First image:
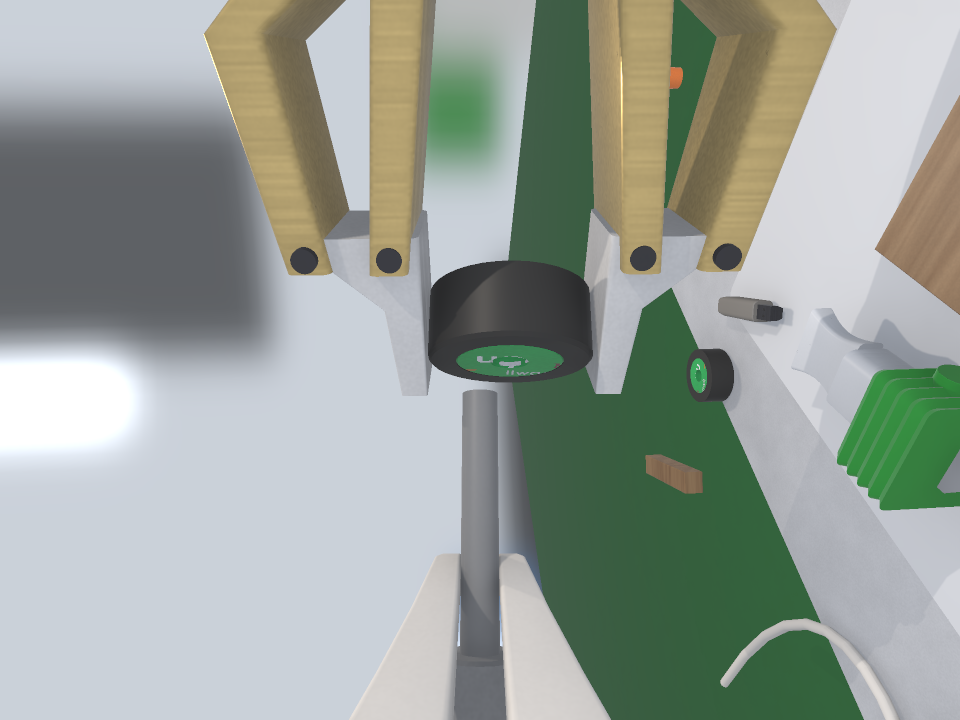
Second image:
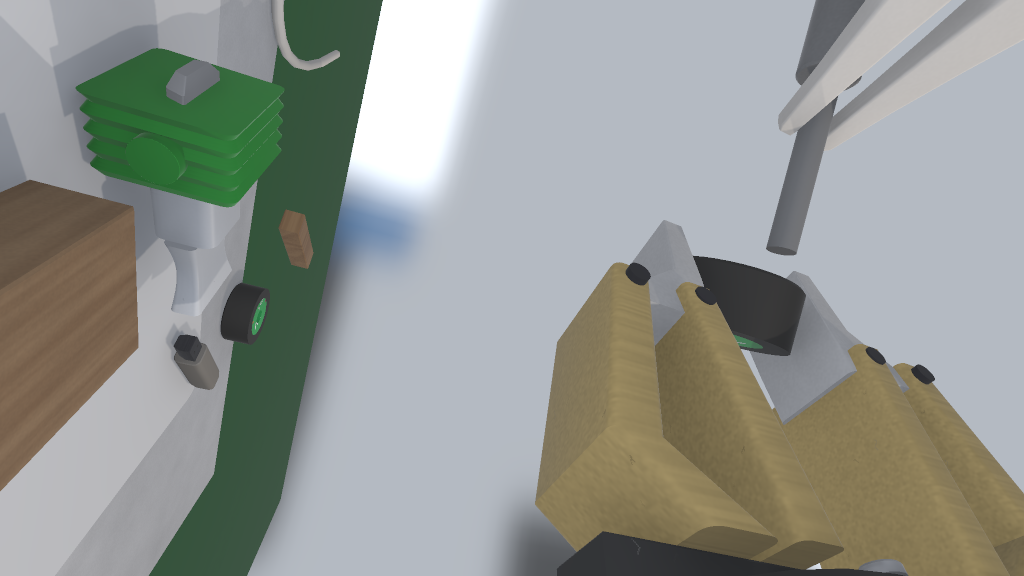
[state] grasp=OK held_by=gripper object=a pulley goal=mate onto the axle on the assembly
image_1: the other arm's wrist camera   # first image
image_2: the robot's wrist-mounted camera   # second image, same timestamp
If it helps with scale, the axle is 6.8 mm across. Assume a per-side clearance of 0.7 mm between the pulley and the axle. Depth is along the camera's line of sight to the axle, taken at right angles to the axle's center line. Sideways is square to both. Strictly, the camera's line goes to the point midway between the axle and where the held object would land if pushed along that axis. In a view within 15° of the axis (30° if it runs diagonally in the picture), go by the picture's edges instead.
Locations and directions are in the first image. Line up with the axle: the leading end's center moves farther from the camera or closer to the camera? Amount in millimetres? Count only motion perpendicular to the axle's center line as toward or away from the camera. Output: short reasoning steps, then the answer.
The first image: leading end at (509, 362), axle at (480, 393)
The second image: leading end at (730, 277), axle at (781, 251)
Let g be the gap along the axis, d the offset away from the first image's camera, and s the offset to the right in the first image
s ≈ 6.1 mm
In the first image it looks 6.6 mm out along the axis: 0.97 g - 0.24 d + 0.01 s = 6.6
In the second image it looks -9.7 mm across the axis (right is positive): -0.67 d - 0.74 s = -9.7
Solving: g = 8.7 mm, d = 7.7 mm
So: closer, 7.7 mm

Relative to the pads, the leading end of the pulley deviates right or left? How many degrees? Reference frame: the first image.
left, 1°
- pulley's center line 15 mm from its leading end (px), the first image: (509, 297)
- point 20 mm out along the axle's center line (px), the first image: (480, 299)
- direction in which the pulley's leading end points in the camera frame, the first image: [-0.01, 0.95, -0.30]
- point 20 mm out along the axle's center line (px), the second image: (760, 330)
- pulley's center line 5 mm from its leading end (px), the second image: (724, 296)
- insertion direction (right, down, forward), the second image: [0.29, -0.95, 0.08]
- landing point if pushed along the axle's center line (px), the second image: (739, 245)
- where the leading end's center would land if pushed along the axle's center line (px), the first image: (510, 402)
